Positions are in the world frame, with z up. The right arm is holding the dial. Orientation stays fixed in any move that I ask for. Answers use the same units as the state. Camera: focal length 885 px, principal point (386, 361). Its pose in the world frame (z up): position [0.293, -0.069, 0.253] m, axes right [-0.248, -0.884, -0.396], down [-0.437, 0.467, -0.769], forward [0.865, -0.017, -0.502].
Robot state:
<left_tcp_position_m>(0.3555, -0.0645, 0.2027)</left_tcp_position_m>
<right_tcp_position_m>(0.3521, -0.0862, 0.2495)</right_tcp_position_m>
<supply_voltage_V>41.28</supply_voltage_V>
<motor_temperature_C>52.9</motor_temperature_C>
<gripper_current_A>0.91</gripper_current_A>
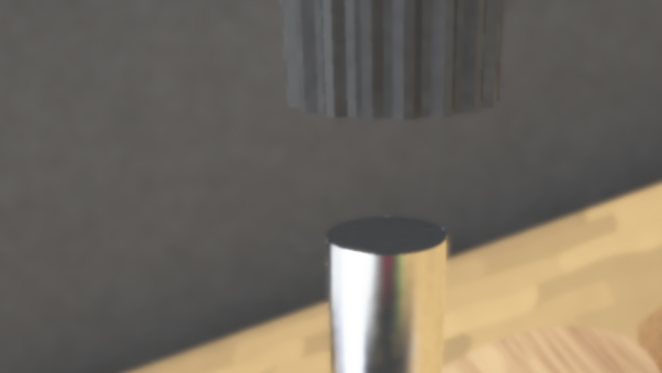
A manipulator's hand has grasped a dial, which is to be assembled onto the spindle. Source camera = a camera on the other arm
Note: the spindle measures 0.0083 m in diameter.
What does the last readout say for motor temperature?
52.9 C
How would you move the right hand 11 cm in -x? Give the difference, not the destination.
(-0.1100, 0.0000, 0.0000)
